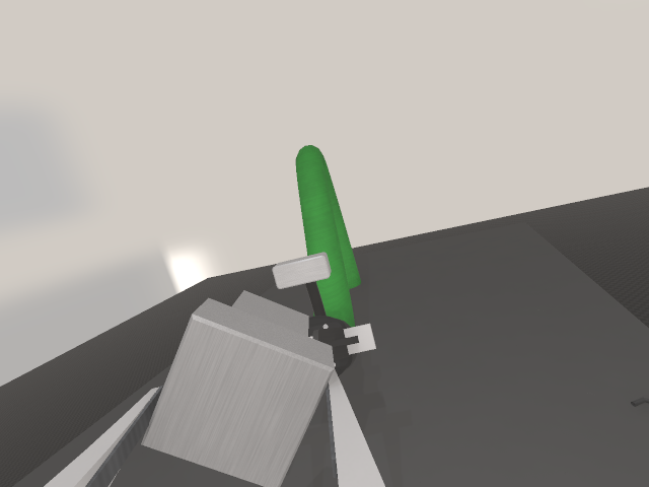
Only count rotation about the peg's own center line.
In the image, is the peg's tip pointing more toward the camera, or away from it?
Away
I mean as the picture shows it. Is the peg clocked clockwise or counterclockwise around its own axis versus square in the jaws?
Clockwise
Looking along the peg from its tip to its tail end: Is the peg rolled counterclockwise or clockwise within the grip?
Counterclockwise
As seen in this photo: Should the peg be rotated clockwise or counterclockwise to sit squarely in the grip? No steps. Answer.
Counterclockwise
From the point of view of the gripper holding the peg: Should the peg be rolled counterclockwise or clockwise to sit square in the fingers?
Counterclockwise
